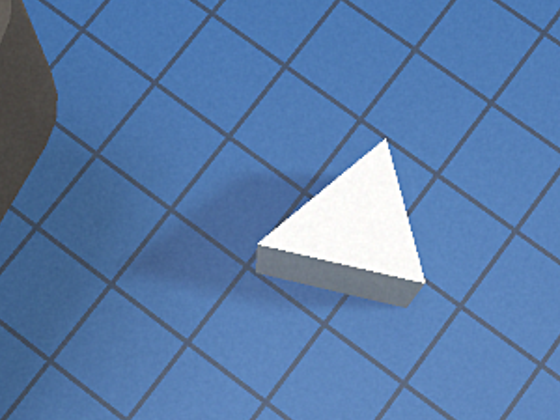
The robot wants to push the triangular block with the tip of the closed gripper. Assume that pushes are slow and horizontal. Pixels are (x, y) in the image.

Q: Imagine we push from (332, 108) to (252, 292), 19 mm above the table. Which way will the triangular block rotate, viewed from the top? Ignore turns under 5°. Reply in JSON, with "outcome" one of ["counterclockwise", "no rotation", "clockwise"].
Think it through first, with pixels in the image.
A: In the image, it goes mostly down.
The center of mass is at (350, 237).
The push's line passes left of the center of mass.
Pushing down, left of the center of mass, turns it counterclockwise.
Answer: {"outcome": "counterclockwise"}
